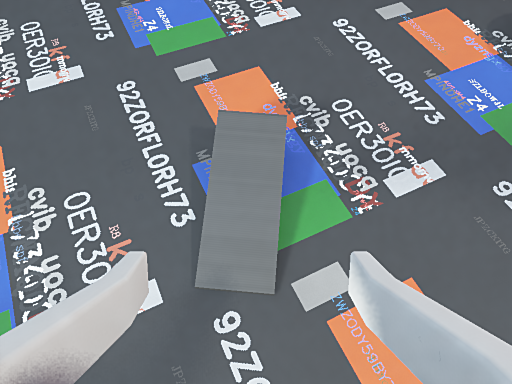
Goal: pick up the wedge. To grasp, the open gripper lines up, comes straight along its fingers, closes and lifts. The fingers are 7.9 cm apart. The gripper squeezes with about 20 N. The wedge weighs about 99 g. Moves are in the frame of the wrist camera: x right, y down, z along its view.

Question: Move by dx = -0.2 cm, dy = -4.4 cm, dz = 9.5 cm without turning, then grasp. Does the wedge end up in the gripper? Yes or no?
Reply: No

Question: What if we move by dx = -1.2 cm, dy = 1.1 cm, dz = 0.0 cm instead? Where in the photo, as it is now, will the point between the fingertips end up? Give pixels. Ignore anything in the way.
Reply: (219, 301)

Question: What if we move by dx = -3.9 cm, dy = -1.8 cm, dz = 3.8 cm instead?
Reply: (171, 219)

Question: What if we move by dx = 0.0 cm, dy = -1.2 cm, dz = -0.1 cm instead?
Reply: (249, 242)
